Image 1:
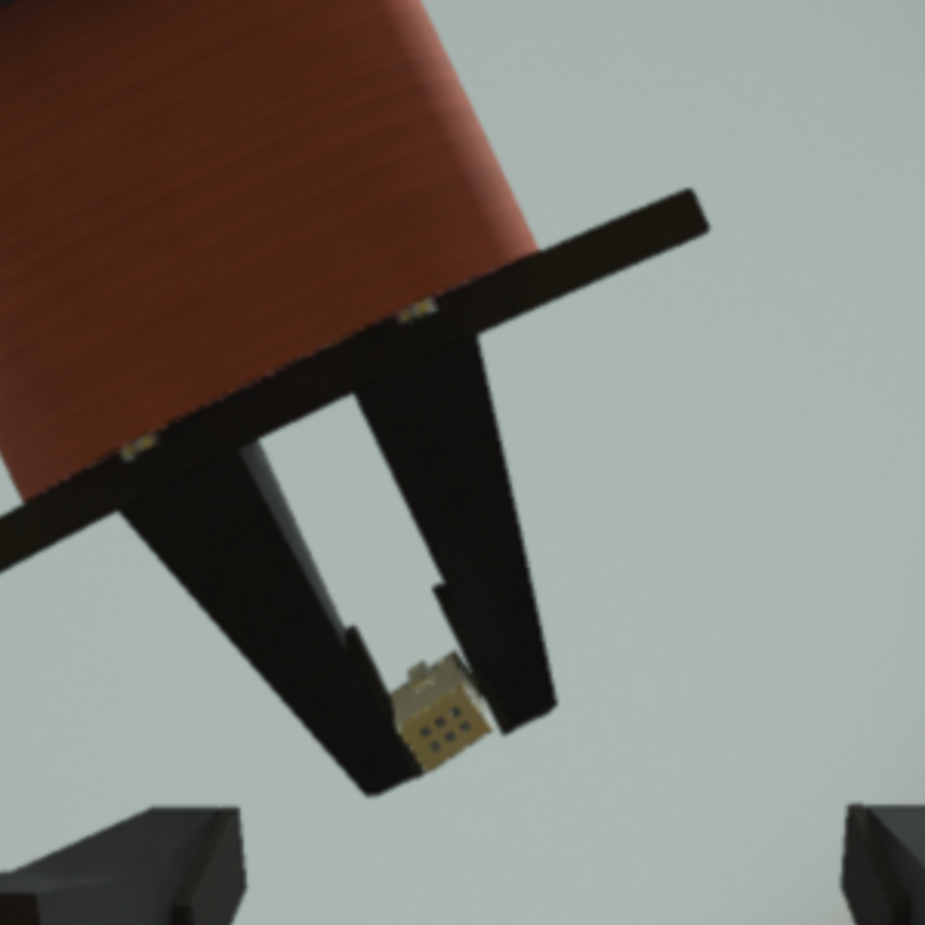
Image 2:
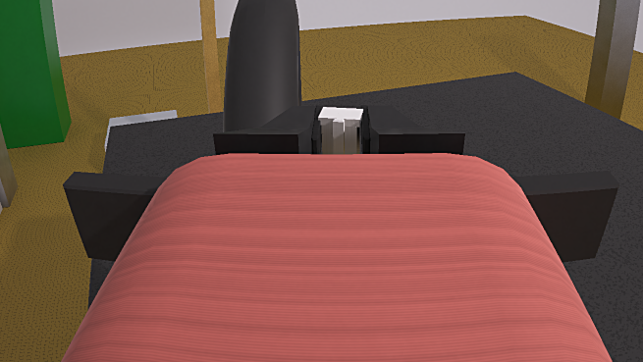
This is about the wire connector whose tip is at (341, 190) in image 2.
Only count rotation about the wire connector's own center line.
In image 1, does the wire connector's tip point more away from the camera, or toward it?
toward
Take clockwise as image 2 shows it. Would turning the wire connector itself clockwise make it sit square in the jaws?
no
